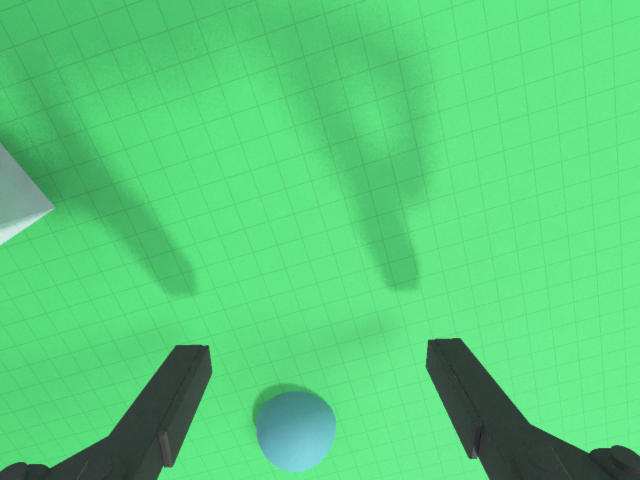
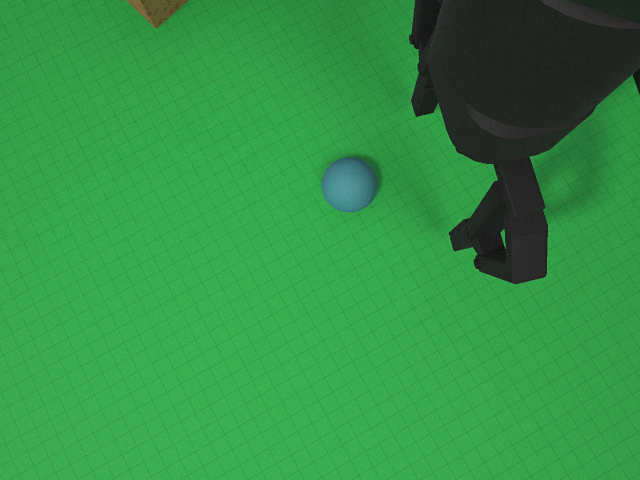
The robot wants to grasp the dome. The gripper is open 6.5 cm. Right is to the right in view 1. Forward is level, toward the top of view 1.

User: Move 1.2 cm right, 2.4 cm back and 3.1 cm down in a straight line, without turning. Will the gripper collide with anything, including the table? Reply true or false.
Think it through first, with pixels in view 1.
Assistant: Path of the gripper's tip: [319, 355] to [348, 358]
Height above the table: 2.1 cm to -1.0 cm
After 2.8 cm, a finger hits the table at [429, 345].
Answer: true
